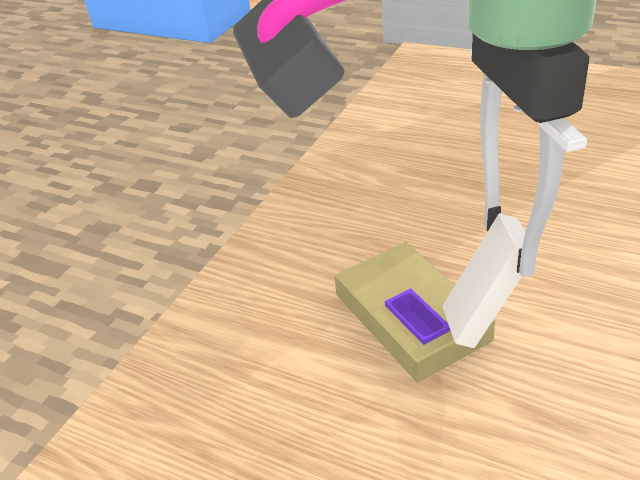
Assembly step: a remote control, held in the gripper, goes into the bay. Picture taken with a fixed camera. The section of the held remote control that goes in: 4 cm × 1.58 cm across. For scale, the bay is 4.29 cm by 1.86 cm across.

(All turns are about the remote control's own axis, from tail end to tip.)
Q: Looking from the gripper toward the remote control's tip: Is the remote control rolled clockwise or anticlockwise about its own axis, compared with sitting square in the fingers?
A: clockwise

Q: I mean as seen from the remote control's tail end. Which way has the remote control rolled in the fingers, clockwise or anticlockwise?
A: clockwise
